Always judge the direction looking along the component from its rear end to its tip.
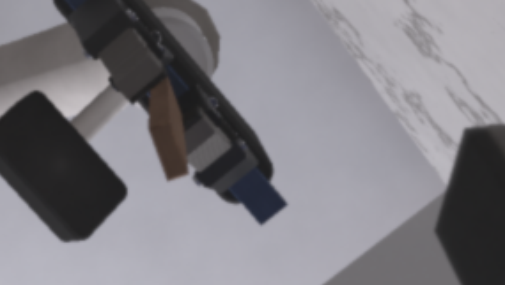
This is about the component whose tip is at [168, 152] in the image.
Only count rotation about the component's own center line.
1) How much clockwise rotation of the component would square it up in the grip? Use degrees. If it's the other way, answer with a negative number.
21
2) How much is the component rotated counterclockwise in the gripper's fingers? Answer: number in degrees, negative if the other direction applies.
21
